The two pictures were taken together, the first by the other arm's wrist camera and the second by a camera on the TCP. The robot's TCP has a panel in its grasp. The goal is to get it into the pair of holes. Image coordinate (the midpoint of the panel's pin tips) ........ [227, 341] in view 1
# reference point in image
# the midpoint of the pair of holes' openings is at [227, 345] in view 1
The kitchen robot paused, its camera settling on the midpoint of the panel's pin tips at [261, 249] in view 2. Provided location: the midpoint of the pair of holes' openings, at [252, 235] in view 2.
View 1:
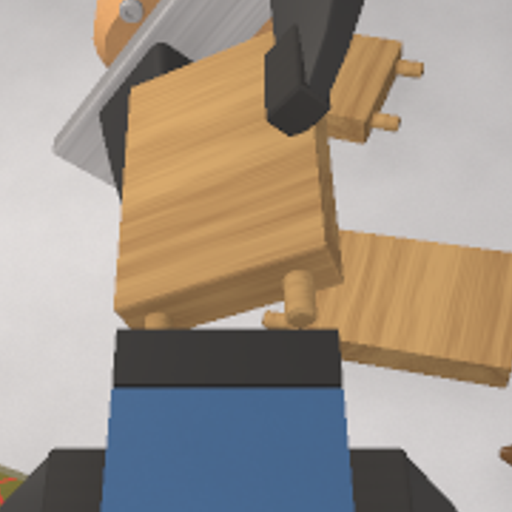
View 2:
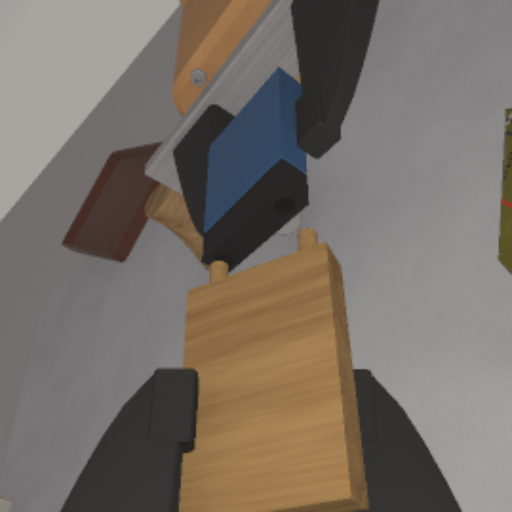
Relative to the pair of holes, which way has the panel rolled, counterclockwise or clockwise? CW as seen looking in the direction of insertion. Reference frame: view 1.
Clockwise
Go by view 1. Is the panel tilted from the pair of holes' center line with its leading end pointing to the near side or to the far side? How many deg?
1 degree to the near side
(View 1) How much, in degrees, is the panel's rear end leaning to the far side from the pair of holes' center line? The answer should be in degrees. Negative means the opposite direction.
1
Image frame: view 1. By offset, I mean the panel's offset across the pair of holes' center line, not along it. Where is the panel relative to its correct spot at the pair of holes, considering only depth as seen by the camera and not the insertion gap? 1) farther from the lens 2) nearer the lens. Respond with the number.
1
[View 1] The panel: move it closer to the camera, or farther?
Closer
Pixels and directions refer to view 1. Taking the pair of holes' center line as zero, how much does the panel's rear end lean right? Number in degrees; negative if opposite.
-1
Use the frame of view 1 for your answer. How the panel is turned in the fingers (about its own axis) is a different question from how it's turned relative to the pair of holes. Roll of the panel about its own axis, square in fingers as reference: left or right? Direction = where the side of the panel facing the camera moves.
Right
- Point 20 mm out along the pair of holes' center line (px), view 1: [227, 241]
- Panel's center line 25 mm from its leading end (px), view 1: [225, 218]
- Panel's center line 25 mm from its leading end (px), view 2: [264, 340]
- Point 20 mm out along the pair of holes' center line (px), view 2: [251, 305]
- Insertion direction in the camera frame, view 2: [-0.01, -0.87, 0.50]
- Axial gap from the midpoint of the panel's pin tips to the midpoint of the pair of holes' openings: 0.003 m
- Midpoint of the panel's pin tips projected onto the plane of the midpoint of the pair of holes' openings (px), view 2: [261, 240]
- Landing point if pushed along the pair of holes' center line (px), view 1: [227, 357]
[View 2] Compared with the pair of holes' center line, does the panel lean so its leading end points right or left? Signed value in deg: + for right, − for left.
-1
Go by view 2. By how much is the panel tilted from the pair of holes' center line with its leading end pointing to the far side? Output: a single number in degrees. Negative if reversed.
0
